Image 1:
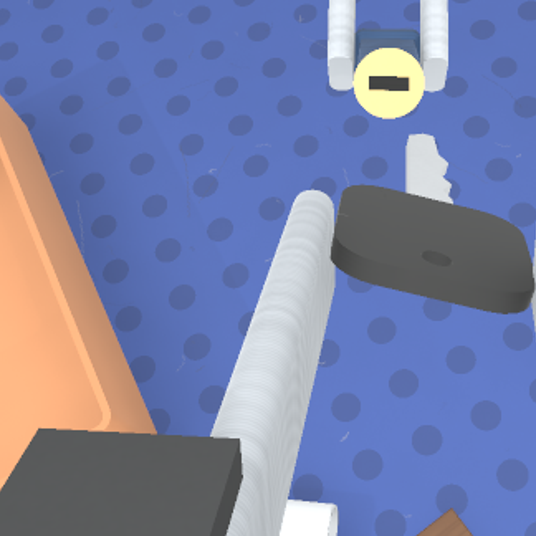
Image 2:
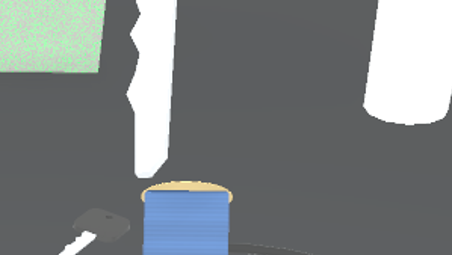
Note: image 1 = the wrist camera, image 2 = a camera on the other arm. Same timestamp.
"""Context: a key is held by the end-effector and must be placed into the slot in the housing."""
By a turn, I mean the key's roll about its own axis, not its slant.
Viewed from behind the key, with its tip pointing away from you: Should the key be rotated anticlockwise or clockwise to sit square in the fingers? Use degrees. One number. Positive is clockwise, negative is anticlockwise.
-13.1
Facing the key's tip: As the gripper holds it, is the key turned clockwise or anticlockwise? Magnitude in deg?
13.1 deg anticlockwise
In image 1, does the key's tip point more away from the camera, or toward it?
Away
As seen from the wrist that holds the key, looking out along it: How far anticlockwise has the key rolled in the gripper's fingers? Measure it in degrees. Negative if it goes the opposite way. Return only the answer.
-13.1
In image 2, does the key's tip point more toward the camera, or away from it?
Toward
